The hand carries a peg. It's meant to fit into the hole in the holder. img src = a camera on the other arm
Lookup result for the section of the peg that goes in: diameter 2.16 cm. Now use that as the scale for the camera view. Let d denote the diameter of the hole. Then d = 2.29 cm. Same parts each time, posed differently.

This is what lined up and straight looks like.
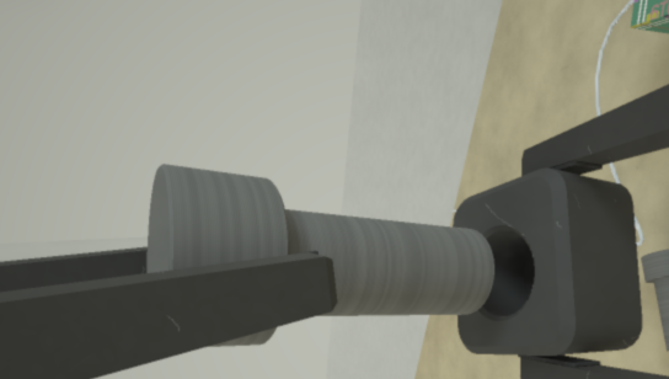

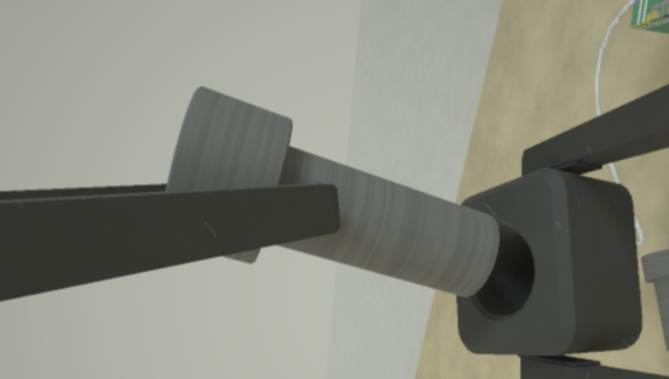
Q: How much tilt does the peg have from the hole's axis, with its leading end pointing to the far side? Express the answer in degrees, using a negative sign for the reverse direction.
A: -13
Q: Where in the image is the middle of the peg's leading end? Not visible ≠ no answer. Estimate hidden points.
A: [474, 255]
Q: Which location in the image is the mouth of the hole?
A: [498, 273]

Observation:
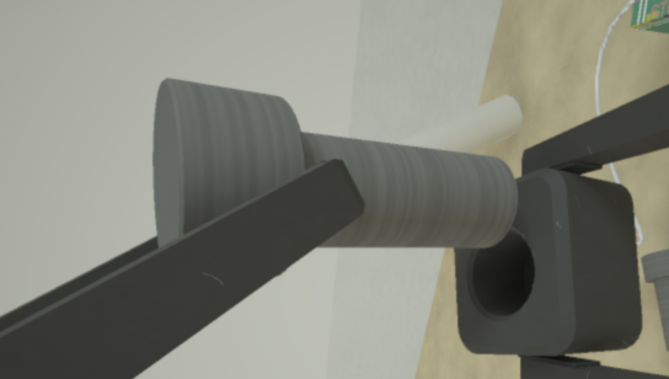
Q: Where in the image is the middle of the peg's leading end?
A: [484, 202]
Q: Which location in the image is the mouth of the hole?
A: [498, 273]

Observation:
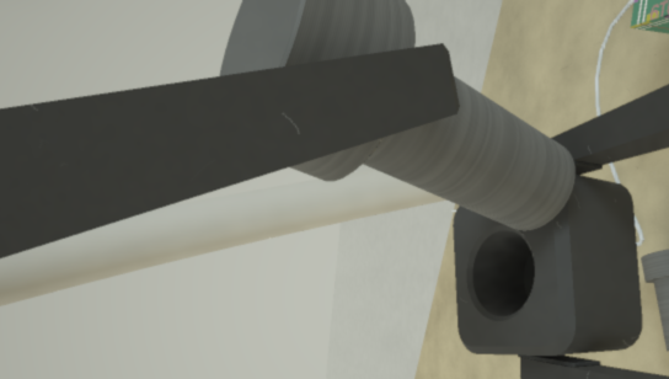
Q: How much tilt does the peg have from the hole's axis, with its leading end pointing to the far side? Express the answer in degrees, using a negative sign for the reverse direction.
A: 4
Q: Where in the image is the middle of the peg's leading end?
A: [533, 186]
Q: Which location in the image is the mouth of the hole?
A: [498, 273]

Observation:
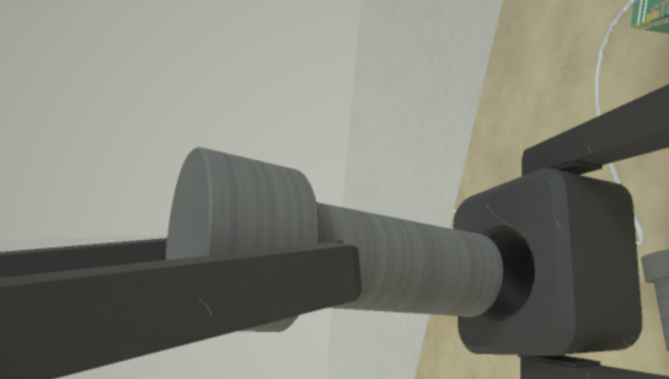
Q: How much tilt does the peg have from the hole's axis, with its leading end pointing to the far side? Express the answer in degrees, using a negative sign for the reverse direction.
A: 3
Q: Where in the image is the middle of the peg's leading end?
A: [471, 275]
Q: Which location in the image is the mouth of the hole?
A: [498, 273]

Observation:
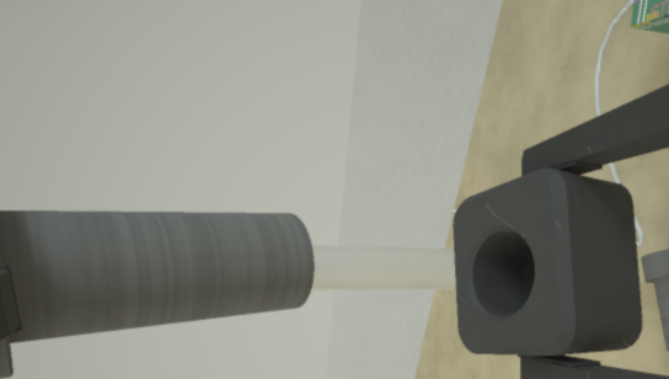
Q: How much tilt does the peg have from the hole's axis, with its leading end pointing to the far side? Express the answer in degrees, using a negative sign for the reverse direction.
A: 7
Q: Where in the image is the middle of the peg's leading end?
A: [290, 261]
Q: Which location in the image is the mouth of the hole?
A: [498, 273]

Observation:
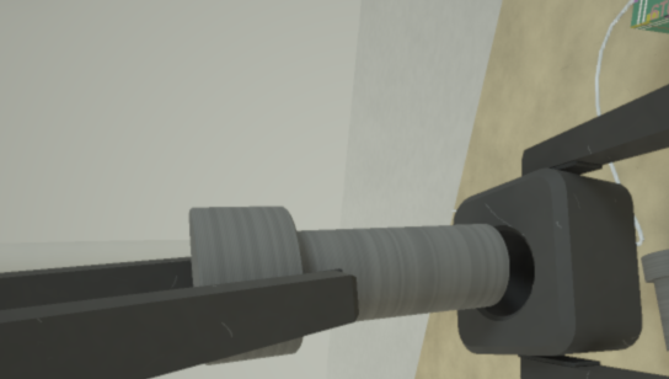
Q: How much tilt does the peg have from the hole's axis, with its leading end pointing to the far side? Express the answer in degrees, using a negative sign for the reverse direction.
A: -8
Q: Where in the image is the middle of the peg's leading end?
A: [483, 265]
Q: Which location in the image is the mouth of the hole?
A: [498, 273]

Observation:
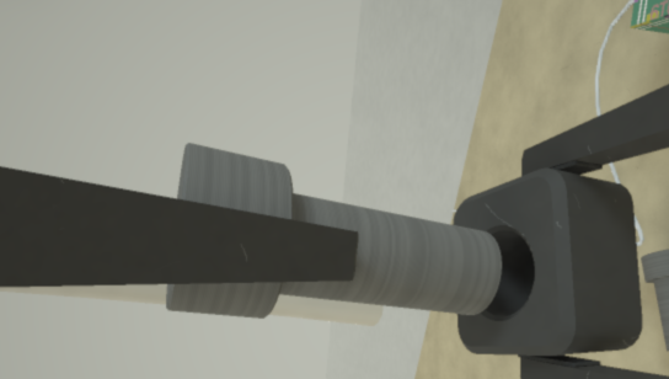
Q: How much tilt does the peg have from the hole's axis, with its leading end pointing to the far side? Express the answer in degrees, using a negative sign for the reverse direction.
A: -6
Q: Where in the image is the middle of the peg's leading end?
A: [474, 273]
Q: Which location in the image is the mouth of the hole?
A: [498, 273]
